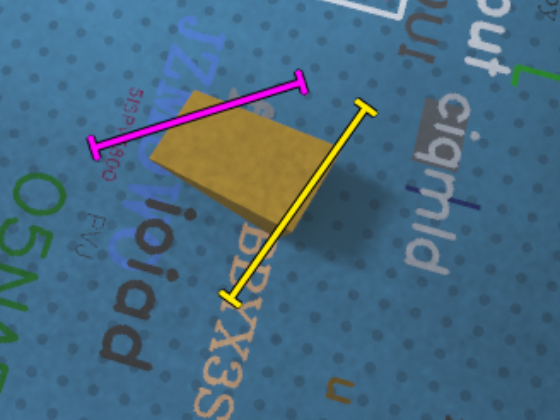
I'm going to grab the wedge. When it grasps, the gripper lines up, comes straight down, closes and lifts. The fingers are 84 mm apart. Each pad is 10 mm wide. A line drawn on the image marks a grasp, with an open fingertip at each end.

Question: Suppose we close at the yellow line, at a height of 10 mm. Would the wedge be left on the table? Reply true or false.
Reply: false
